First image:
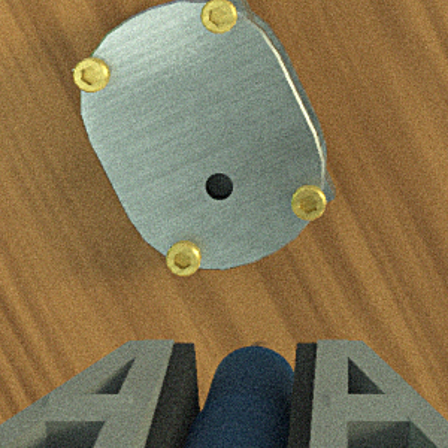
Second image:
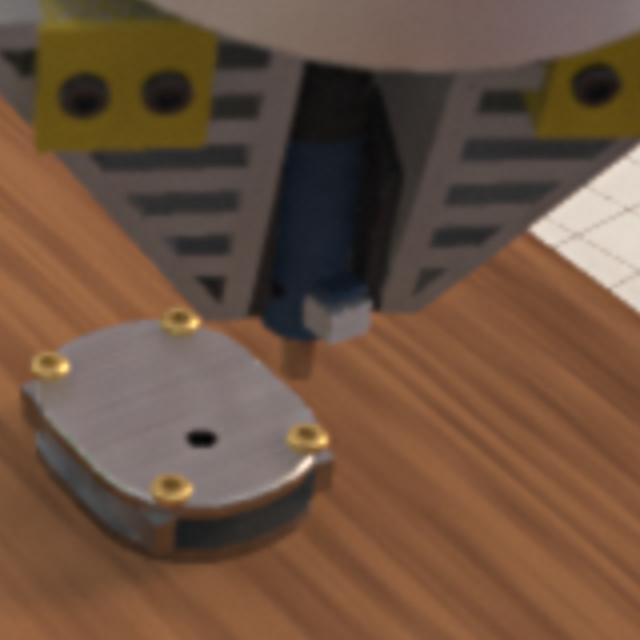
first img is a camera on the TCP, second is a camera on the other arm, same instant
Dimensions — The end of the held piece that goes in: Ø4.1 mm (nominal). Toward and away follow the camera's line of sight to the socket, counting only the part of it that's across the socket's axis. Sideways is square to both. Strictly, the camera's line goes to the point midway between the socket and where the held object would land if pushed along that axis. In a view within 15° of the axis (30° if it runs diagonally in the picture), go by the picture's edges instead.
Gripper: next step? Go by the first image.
Shift the held piece 14.0 mm left and 11.9 mm towards the camera. Then guide it straight in.
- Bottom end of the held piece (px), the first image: [261, 355]
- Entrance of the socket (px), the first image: [219, 186]
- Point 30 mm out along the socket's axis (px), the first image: [177, 259]
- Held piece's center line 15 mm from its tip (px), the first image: [247, 418]
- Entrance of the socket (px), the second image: [201, 438]
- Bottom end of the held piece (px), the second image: [297, 371]
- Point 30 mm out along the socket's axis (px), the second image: [208, 250]
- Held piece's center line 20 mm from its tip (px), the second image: [308, 231]
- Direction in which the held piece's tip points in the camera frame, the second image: [-0.02, 0.76, 0.65]
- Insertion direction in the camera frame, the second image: [-0.01, 0.75, 0.67]
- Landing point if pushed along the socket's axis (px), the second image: [287, 510]
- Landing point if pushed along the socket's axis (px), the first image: [277, 286]
